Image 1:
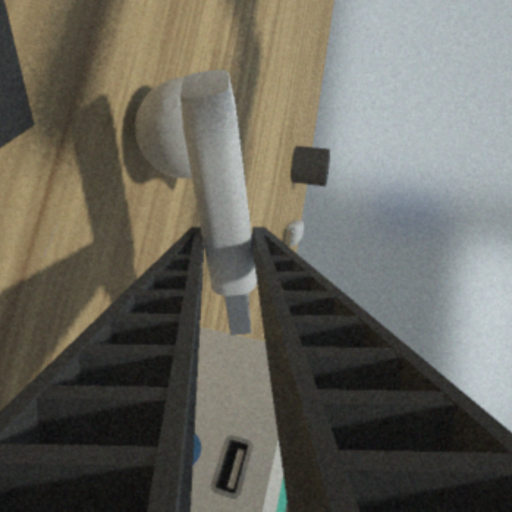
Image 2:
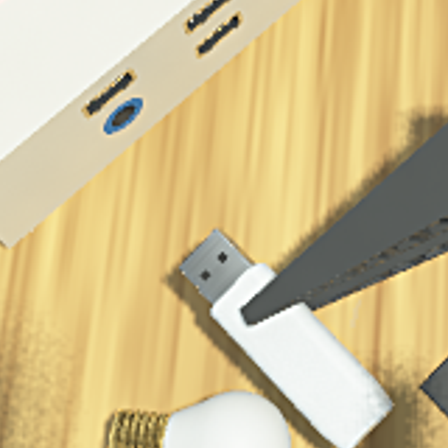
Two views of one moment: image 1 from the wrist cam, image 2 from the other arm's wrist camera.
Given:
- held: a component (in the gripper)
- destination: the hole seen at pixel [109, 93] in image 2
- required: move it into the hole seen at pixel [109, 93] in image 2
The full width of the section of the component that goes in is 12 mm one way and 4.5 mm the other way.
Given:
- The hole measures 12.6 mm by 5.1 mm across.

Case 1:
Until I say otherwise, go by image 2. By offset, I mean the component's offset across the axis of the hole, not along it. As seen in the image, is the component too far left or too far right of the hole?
Too far left
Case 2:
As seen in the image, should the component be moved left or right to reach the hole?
Right
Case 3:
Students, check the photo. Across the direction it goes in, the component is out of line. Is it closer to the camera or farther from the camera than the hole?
Closer
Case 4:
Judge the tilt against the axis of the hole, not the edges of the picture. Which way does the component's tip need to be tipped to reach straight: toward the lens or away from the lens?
Away from the lens, by 5°.
